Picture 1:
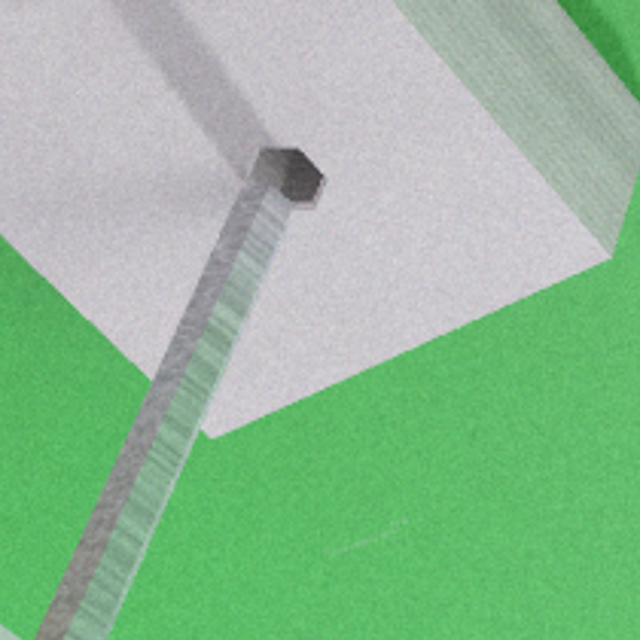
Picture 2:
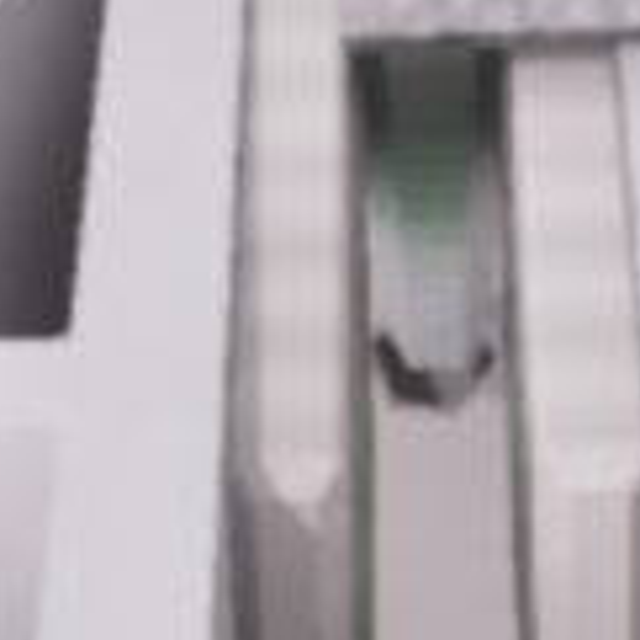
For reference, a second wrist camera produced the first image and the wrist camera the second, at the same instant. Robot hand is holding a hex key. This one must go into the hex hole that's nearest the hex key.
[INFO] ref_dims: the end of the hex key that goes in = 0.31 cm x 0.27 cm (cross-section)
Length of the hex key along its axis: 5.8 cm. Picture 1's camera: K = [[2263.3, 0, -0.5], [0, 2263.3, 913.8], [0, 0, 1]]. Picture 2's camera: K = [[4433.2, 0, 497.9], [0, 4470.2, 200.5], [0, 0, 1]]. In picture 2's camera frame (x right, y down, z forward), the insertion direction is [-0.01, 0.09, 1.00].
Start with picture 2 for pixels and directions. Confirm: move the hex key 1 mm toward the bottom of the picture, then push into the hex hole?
Not yet. Tilt the hex key's back end 3 degrees toward the bottom of the picture, pivoting on its tip. Turn it 9 degrees clockwise, as seen from its back end. Then make that move, and slide it straight in.
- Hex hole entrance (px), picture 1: [284, 179]
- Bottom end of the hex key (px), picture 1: [266, 204]
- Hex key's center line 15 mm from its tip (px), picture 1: [162, 436]
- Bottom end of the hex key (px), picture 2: [437, 324]
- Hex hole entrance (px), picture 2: [434, 351]
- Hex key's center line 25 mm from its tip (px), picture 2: [433, 209]
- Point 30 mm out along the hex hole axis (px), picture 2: [428, 282]
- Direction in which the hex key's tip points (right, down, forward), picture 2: [-0.01, 0.14, 0.99]
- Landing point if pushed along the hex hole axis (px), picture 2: [437, 326]
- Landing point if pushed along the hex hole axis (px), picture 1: [274, 185]
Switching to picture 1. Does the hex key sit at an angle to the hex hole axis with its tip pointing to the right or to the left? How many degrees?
1 degree right
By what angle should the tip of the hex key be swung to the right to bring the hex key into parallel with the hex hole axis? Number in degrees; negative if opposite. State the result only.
-1
